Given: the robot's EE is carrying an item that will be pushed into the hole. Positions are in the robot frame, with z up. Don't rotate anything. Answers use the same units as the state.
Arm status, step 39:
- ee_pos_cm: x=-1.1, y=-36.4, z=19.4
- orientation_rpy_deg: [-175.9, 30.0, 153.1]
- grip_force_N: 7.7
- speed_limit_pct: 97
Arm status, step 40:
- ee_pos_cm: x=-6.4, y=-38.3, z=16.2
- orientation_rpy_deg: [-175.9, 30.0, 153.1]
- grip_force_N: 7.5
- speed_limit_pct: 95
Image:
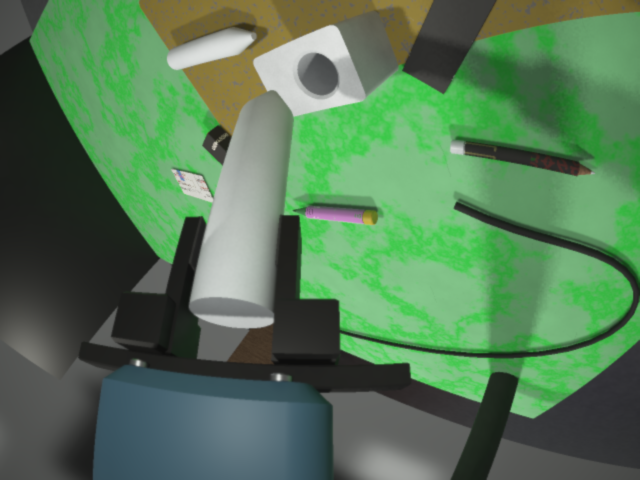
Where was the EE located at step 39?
x=-1.1, y=-36.4, z=19.4
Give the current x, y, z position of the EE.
x=-6.4, y=-38.3, z=16.2
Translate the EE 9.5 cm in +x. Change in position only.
x=9.5, y=0.0, z=0.0
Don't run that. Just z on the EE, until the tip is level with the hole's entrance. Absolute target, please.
x=-6.4, y=-38.3, z=12.9
